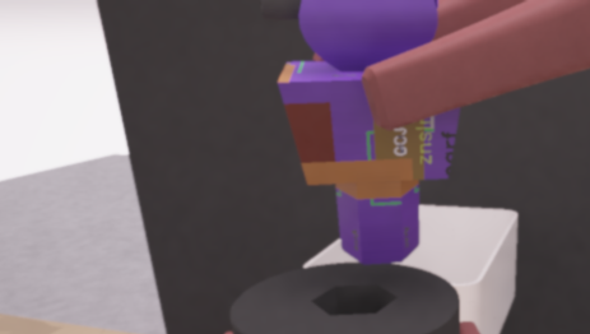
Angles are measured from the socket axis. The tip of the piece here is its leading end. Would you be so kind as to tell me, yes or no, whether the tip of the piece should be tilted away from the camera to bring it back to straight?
No
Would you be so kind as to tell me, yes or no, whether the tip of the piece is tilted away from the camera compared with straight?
Yes
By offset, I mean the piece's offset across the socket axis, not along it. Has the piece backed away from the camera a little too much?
Yes
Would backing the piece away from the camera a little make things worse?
Yes
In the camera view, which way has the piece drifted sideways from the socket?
To the right
